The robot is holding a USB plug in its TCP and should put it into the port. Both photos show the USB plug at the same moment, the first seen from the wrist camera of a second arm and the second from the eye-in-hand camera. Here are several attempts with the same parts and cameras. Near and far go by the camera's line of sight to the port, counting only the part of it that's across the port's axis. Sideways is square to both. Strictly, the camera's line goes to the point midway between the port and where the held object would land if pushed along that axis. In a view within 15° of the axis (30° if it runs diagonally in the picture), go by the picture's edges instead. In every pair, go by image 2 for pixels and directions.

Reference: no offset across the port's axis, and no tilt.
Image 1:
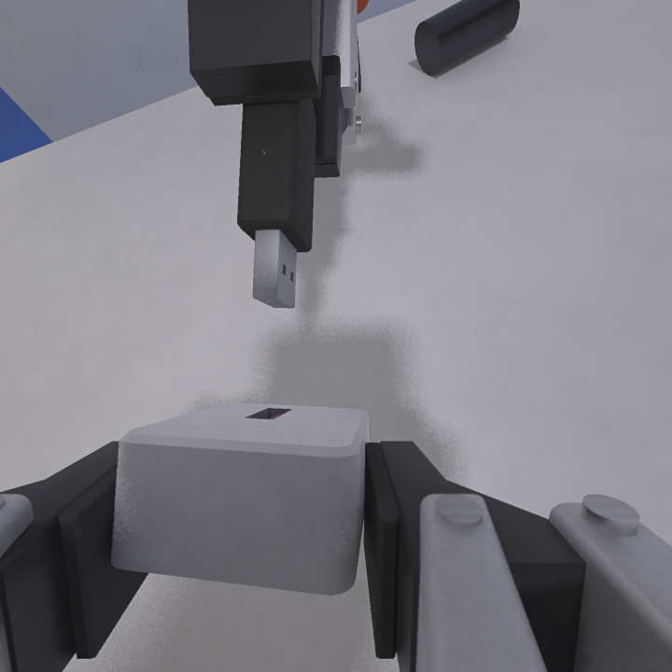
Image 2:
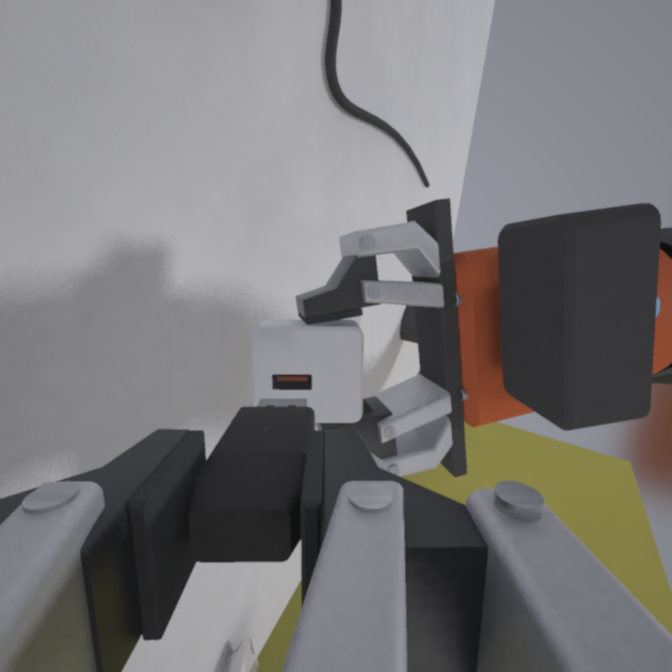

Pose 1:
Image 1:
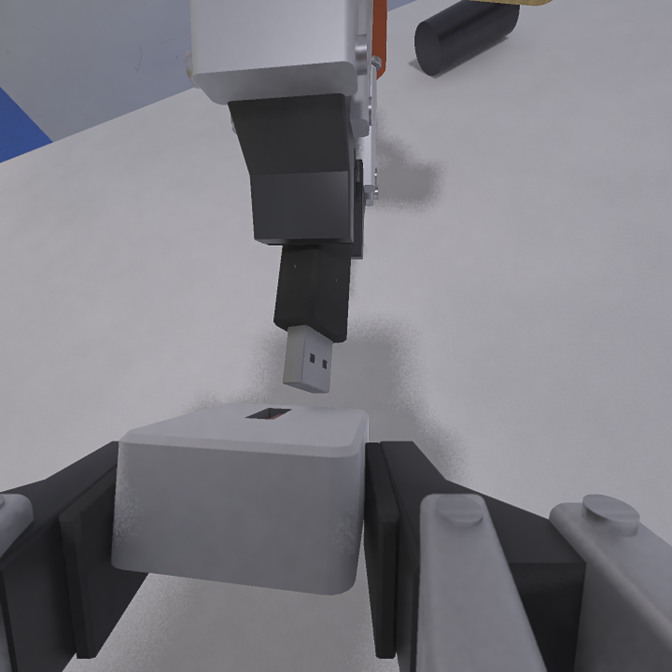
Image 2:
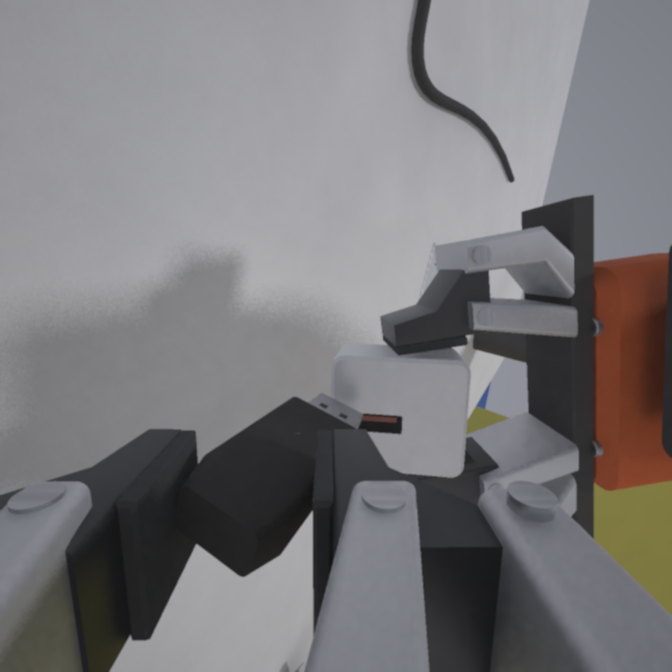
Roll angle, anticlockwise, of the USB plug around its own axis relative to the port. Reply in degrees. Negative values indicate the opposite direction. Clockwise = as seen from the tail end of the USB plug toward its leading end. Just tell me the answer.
-19

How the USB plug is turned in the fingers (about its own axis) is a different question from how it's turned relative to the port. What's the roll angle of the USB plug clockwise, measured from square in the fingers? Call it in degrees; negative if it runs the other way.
19

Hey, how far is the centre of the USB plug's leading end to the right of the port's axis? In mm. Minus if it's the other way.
-10

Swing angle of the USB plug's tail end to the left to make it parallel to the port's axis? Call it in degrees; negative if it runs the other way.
-14

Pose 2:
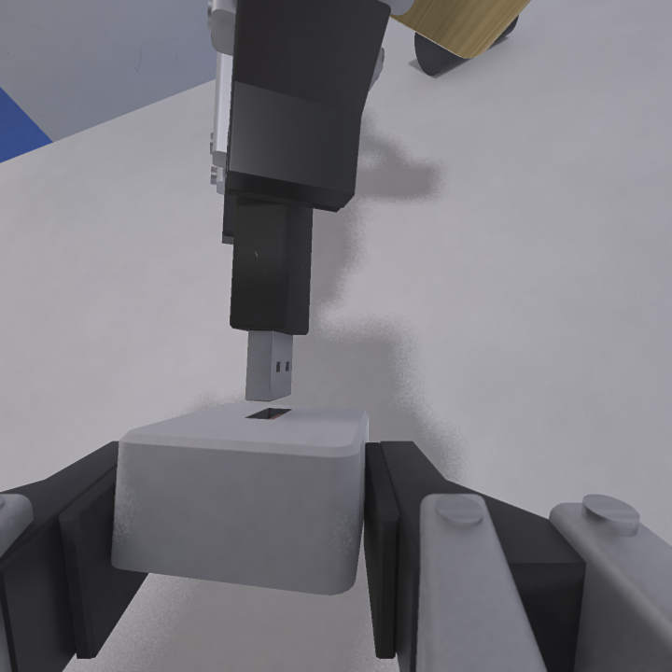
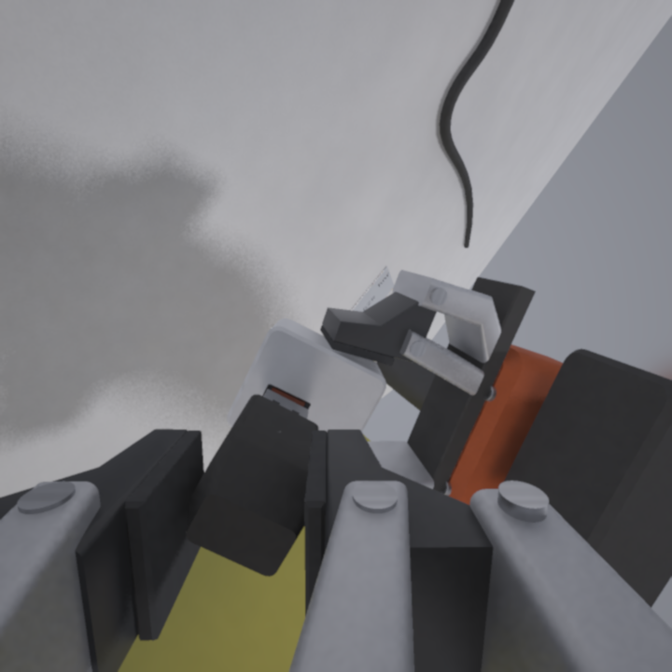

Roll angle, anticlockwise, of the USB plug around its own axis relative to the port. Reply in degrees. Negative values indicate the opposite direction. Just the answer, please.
-2

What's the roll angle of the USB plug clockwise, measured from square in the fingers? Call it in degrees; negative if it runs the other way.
29

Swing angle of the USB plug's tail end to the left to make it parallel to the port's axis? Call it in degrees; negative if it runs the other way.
0

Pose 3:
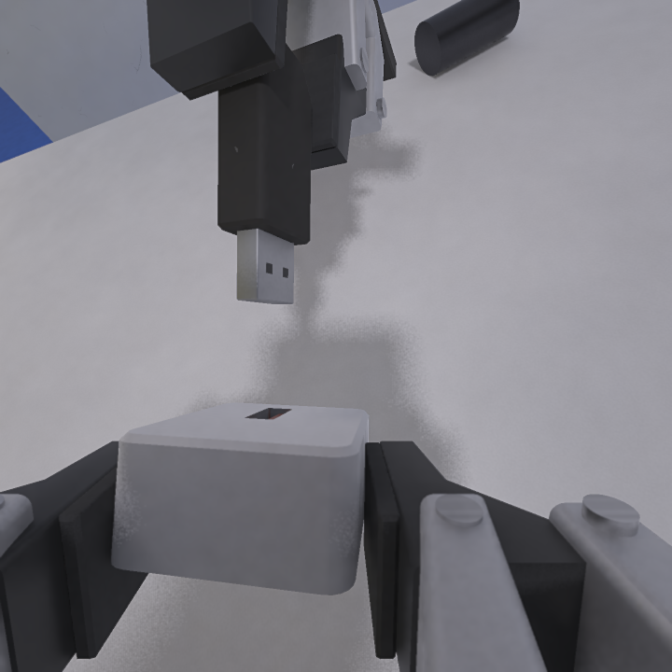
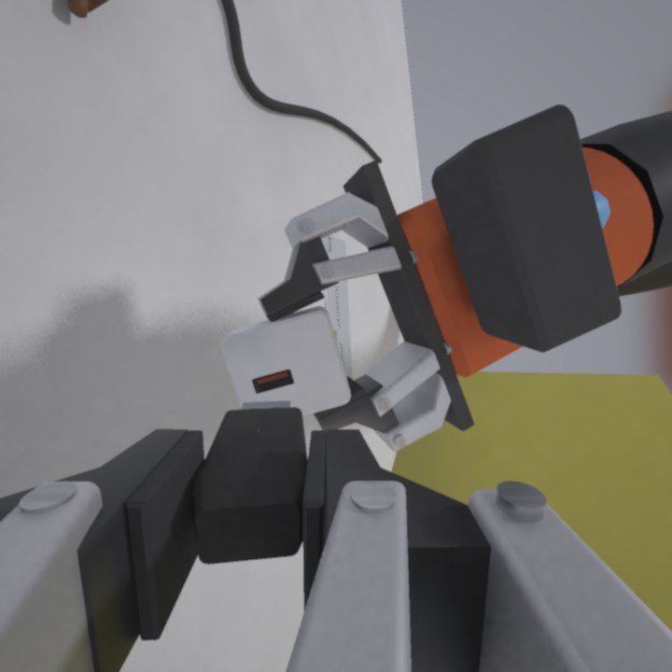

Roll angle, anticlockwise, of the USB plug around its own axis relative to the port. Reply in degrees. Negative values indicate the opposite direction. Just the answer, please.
-16

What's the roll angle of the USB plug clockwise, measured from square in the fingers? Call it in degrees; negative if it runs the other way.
0

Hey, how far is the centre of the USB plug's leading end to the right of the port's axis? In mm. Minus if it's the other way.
1

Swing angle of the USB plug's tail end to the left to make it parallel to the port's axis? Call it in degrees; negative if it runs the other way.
4
